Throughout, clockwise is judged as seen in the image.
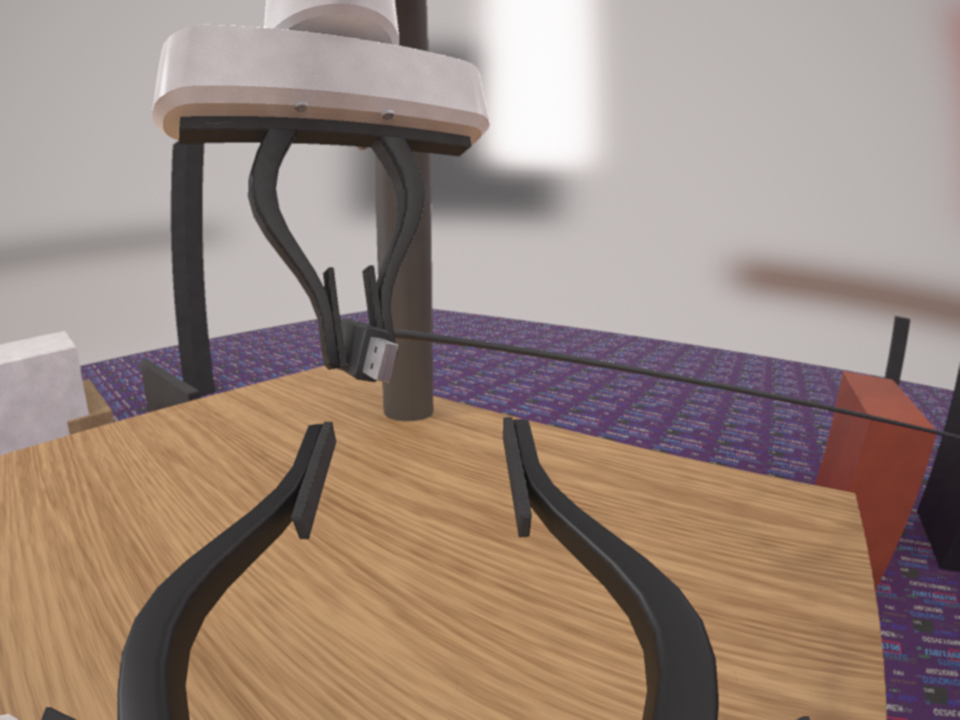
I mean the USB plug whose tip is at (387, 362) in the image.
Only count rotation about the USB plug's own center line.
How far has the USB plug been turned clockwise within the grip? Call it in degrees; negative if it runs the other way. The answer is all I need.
17
